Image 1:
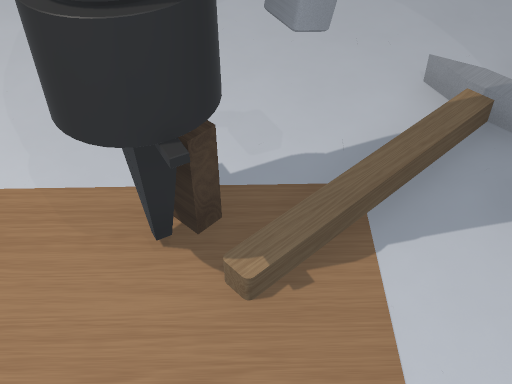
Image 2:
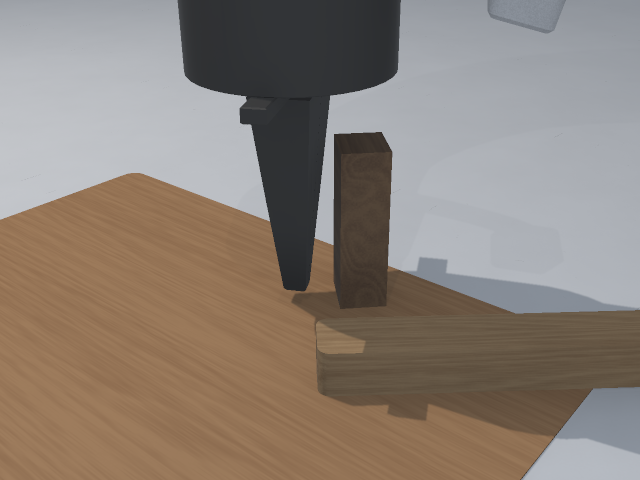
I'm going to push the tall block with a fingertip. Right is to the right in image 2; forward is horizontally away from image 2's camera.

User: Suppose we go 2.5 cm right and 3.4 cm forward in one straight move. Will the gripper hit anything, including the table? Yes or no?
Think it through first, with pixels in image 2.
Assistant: Path of the gripper's tip: [296, 287] to [350, 251]
Height above the table: 0.5 cm to 0.5 cm
After 0.9 cm, a finger hits the tall block at [334, 134].
Answer: Yes
